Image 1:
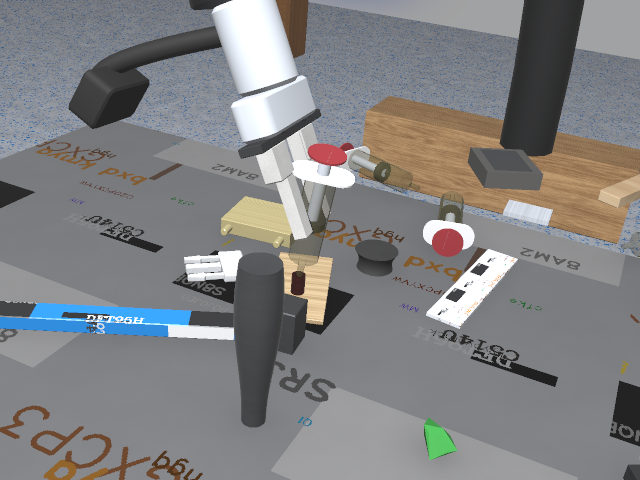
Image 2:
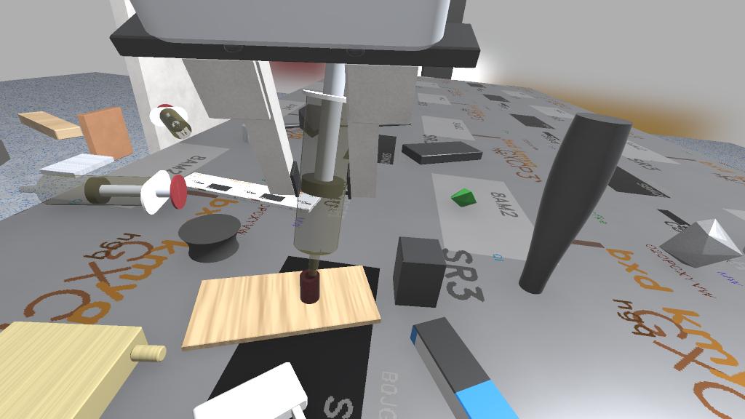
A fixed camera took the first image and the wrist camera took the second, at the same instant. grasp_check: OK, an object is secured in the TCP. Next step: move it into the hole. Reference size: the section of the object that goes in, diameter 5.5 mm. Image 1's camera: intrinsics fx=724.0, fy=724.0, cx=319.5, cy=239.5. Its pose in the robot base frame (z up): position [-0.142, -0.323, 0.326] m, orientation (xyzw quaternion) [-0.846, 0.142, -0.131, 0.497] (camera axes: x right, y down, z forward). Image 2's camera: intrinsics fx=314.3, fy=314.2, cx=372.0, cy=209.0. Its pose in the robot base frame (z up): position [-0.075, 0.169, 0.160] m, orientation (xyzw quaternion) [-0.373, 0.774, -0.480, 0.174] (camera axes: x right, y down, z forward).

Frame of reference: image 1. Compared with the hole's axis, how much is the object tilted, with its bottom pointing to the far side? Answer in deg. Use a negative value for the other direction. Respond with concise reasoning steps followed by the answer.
Bottom at [299, 274]
50 mm back along its center line: [312, 219]
If it were straight, that would be at [303, 214]
The difference has a component of 3.8 px to the near side
At about 0.63 px/mm, that's 3.8 / 0.63 = 6.0 mm
Its upper end leans asin(6.0 / 50) = 7° that way, so its bottom points to the far side
So: 7
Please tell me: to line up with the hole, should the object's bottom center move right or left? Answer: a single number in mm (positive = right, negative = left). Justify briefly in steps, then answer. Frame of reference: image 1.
Bottom at [299, 274], hole at [298, 274]
Gap along the axis ≈ 0.5 mm
Pushed straight in, it lands at [299, 275]
Its miss has a component of 0.4 px right
Scale that way ≈ 1.35 px/mm
Offset = 0.4 / 1.35 = 0.3 mm
So: -0.3
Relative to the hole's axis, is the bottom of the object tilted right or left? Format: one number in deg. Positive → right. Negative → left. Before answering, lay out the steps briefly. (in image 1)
Bottom at [299, 274]
50 mm back along its center line: [312, 219]
If it were straight, that would be at [303, 214]
The difference has a component of 8.5 px right
At about 1.42 px/mm, that's 8.5 / 1.42 = 6.0 mm
Its upper end leans asin(6.0 / 50) = 7° that way, so its bottom points left
So: -7
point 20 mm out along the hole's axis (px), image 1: [300, 251]
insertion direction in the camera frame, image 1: [-0.08, 0.88, 0.47]
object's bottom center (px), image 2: [312, 273]
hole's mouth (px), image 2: [309, 275]
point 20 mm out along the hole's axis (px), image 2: [309, 243]
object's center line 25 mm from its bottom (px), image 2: [317, 230]
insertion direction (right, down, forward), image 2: [-0.09, 0.87, 0.48]
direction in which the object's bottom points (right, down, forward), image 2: [-0.16, 0.93, 0.33]
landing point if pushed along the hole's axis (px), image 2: [312, 274]
